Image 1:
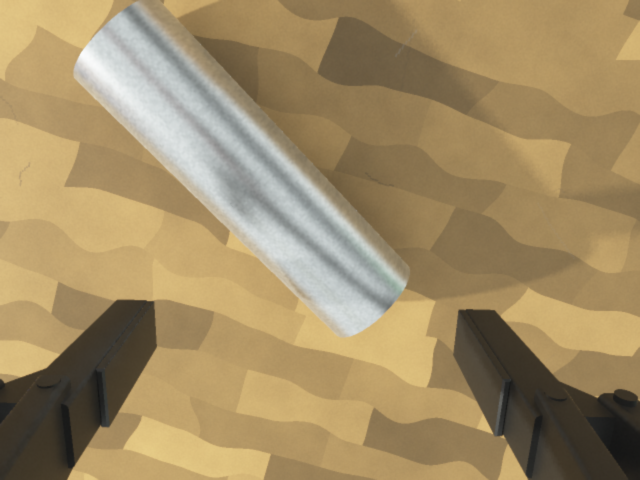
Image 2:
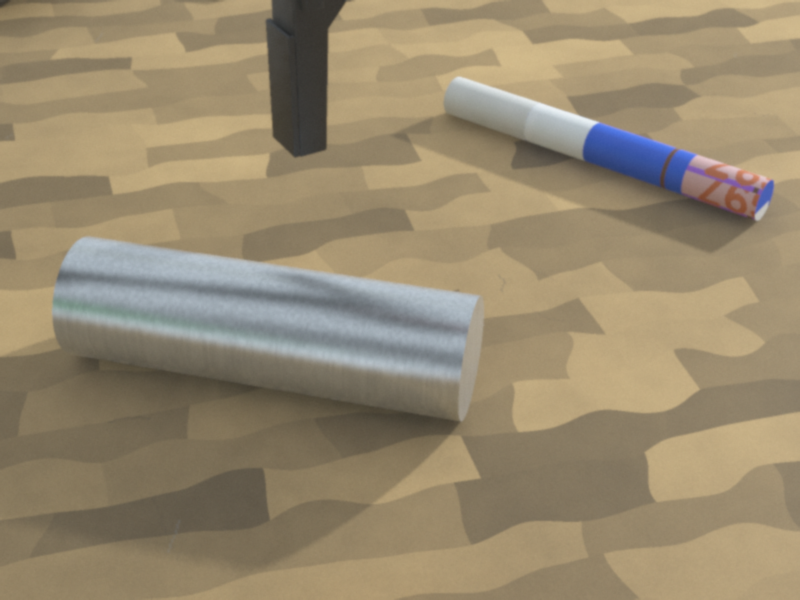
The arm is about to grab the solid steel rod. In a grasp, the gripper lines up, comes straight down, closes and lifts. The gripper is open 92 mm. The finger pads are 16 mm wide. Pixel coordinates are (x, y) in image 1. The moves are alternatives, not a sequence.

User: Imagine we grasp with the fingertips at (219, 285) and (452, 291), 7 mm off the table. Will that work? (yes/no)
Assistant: no

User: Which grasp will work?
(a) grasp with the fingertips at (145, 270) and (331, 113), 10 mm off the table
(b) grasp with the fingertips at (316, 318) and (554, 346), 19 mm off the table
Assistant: (a)

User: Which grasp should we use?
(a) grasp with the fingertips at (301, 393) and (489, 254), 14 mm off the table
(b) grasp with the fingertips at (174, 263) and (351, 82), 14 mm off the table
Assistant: (b)

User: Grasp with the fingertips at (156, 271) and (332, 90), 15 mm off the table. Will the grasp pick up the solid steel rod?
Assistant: Yes
